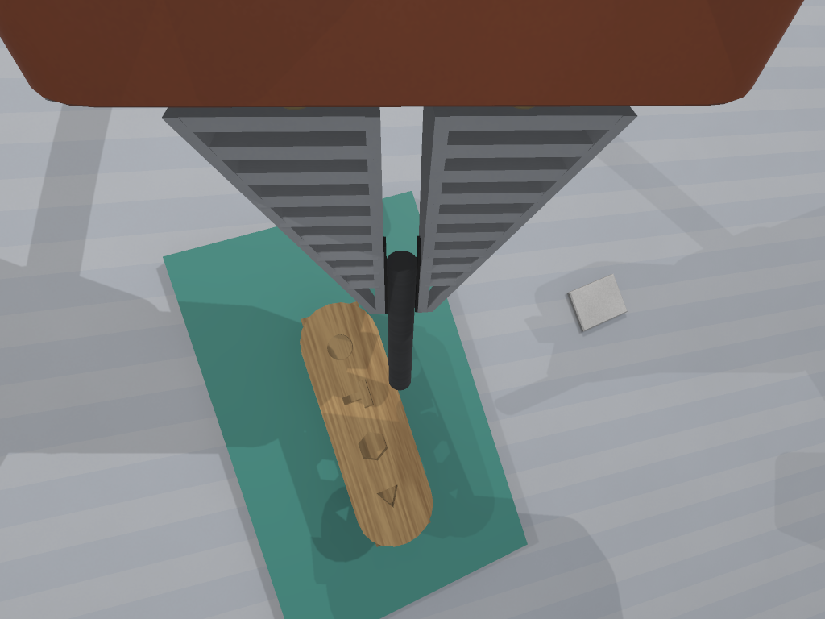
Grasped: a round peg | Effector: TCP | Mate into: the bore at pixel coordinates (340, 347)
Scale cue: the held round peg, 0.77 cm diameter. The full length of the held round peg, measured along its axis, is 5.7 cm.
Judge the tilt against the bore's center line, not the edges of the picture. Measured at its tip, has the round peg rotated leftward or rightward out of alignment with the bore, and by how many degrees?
Rightward, 9°
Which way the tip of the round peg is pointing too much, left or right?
It points too much to the right.
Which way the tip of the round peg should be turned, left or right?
It should be turned to the left.
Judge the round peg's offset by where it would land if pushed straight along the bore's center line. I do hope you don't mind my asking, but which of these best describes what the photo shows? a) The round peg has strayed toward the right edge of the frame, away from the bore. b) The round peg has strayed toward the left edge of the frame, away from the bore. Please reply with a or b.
a
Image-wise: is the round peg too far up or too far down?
Too far down
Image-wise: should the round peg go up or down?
Up
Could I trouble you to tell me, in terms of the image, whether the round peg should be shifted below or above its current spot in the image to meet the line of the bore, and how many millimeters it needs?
Above, 11.4 mm
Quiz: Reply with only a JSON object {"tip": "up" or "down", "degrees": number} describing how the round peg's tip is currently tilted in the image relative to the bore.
{"tip": "down", "degrees": 37}
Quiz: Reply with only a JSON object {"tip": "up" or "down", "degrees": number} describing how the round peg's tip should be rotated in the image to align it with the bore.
{"tip": "up", "degrees": 37}
